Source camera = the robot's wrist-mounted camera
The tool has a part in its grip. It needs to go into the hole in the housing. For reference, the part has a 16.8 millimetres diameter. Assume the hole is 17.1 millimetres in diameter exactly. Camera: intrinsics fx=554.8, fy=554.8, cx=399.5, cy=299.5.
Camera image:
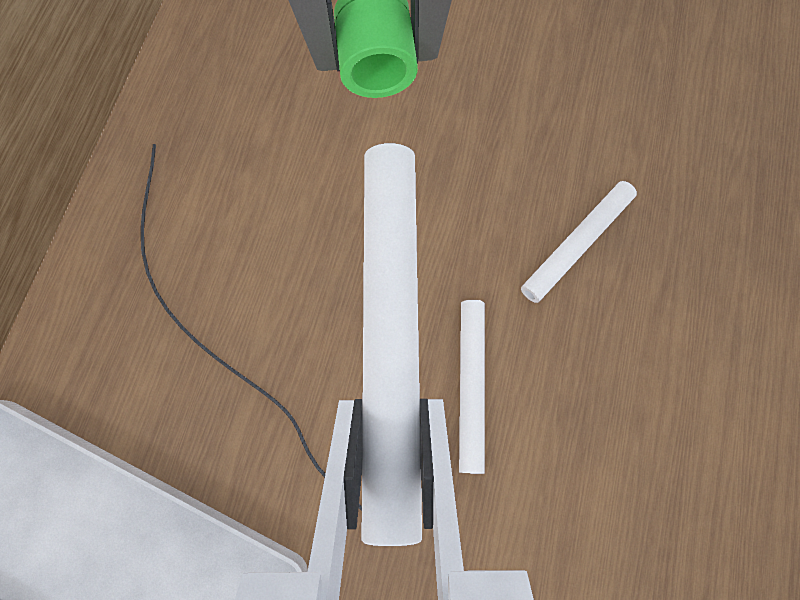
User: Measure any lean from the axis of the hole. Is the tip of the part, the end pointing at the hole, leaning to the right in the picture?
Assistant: Yes
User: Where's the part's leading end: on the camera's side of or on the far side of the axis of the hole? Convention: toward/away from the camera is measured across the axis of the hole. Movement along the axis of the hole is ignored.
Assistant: Far side
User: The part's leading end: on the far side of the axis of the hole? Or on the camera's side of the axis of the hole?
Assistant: Far side
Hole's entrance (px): (379, 74)
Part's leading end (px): (389, 156)
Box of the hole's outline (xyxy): [351, 55, 406, 91]
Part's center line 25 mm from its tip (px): (390, 226)
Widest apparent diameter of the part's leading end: 50 px
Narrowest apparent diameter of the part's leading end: 26 px
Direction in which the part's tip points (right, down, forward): [-0.01, -0.96, 0.26]
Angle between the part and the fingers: 51°
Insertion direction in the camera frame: [-0.12, -0.96, 0.26]
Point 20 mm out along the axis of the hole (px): (386, 131)
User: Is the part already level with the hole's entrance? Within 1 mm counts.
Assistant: No
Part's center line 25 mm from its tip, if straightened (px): (398, 226)
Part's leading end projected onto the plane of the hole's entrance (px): (383, 109)
